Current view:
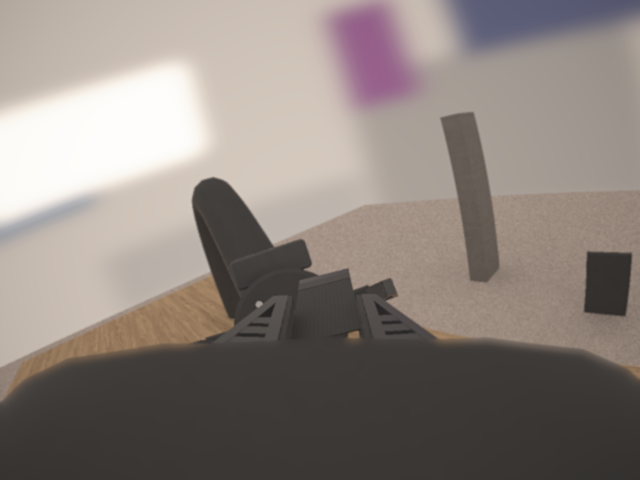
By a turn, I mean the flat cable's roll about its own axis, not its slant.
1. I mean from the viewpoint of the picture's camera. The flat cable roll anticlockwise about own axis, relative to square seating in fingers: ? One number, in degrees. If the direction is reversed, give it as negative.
14
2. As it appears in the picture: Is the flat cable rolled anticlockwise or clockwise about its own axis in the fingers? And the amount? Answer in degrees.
14° anticlockwise
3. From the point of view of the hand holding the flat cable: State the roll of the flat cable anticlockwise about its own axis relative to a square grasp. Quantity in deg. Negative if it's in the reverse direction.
14
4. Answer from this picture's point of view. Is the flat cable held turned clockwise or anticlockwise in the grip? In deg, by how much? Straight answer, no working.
14° anticlockwise
